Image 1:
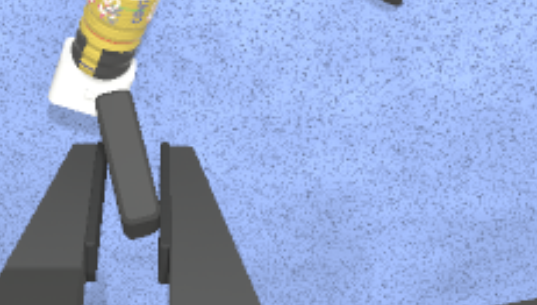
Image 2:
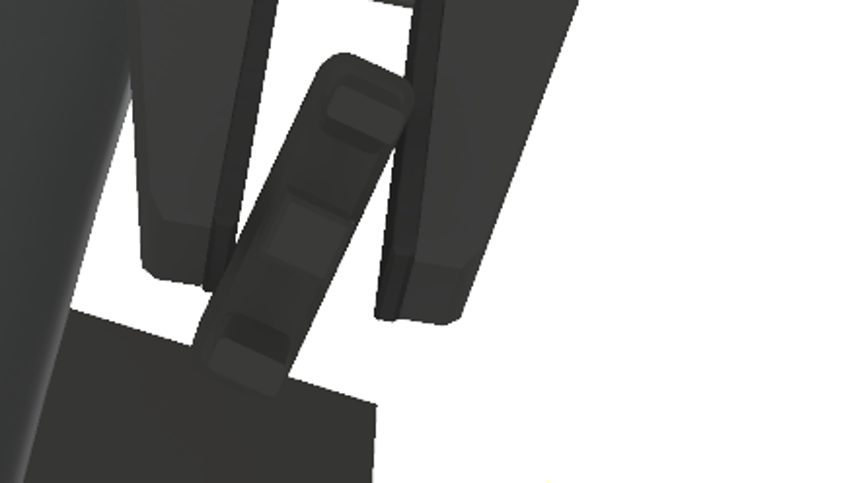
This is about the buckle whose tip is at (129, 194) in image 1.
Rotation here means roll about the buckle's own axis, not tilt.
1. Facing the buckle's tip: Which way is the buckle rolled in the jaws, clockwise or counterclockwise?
Clockwise

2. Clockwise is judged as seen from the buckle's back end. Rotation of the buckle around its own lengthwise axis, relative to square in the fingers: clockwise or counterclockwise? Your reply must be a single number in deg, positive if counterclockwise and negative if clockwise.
15

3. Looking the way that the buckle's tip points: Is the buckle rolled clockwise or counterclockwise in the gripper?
Counterclockwise

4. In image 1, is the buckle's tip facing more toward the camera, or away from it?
Away
